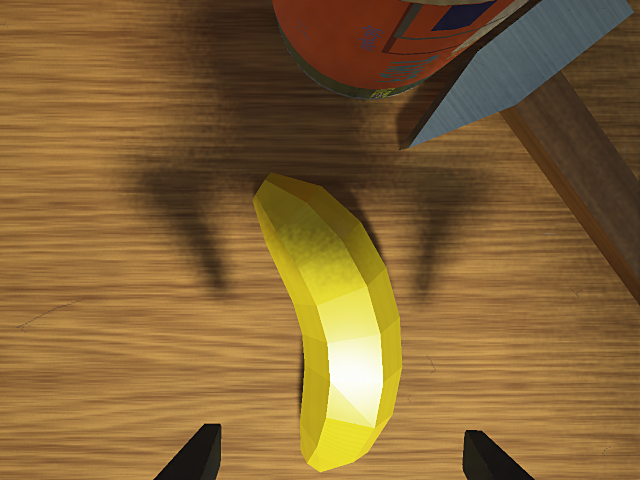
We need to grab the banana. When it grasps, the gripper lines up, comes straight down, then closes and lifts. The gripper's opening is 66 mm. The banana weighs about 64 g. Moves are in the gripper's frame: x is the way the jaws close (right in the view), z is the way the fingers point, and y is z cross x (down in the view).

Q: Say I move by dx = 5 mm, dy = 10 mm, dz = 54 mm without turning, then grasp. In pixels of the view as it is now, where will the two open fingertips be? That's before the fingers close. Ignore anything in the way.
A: (259, 395) and (437, 400)

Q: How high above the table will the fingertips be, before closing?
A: 8 mm

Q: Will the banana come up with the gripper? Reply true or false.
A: true
